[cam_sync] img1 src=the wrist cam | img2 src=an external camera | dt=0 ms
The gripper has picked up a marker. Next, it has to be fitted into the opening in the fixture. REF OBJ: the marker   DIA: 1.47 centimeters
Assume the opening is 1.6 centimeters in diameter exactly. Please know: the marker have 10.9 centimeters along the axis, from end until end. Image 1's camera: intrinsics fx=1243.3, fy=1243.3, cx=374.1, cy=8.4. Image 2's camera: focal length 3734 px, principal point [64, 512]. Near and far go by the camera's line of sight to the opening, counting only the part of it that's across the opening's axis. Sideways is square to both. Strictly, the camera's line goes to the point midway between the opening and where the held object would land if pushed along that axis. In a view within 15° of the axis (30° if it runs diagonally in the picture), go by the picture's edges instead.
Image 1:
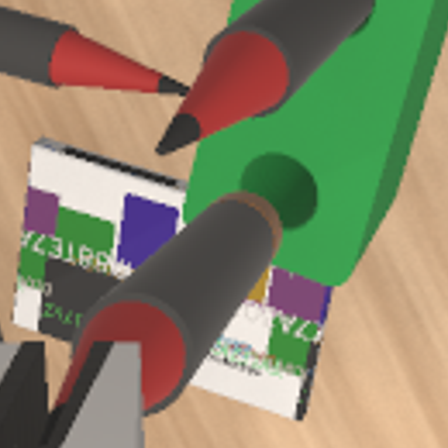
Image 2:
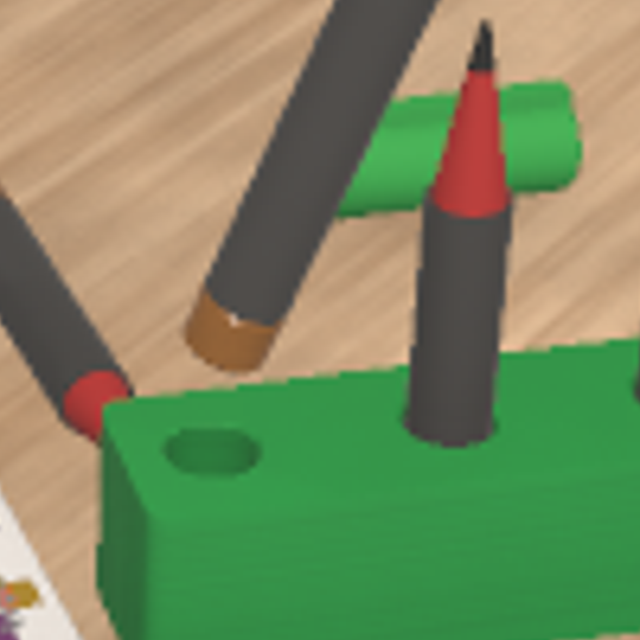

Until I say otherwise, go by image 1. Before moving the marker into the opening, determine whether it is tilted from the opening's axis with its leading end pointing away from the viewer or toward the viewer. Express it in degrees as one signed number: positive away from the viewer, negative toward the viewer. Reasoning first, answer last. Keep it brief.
If it were straight, the marker would be seen about 33° from end-on
It's seen about 14° from end-on
Its rear end leans 33 - 14 = 19° toward the viewer, so its leading end points away from the viewer
=> 19
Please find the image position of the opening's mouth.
[277, 192]
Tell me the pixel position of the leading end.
[242, 231]
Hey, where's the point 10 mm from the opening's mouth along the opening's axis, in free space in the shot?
[260, 214]
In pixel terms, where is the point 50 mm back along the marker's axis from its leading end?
[181, 298]
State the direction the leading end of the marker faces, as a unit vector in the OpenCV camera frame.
[0.06, -0.01, 1.00]
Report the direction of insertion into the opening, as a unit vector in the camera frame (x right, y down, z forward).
[0.25, -0.27, 0.93]
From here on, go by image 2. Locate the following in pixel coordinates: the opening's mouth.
[211, 449]
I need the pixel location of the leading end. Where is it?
[221, 349]
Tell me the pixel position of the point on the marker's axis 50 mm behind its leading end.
[339, 99]
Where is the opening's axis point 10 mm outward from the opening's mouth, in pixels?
[214, 398]
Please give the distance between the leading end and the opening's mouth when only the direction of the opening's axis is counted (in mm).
19.2 mm
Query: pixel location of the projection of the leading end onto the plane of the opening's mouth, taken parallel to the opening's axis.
[216, 447]
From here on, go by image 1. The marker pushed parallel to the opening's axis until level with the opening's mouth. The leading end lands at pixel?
[277, 188]
